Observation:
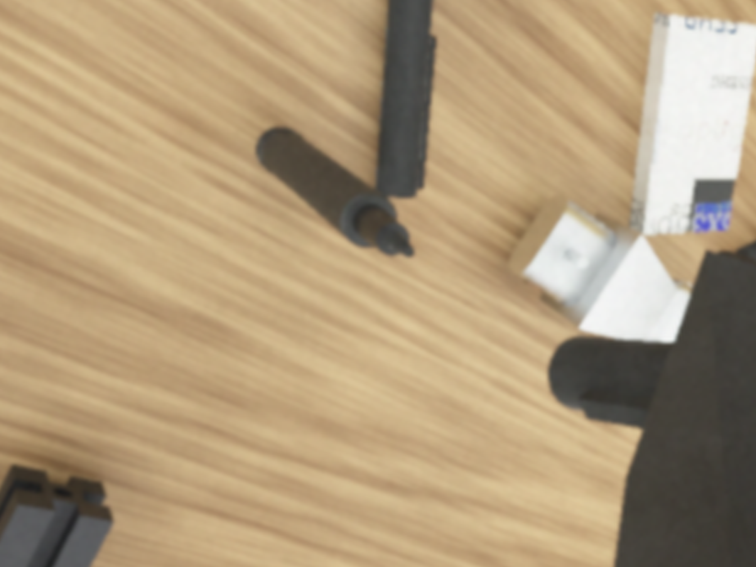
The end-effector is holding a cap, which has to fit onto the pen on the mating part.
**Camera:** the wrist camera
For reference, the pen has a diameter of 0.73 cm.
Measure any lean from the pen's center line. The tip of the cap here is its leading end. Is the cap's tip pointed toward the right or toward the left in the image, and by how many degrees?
Toward the left, 6.4°
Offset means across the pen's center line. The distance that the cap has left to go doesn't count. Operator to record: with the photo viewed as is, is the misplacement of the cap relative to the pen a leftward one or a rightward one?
Rightward
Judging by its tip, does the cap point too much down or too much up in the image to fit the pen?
down
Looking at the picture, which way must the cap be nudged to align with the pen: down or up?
Up
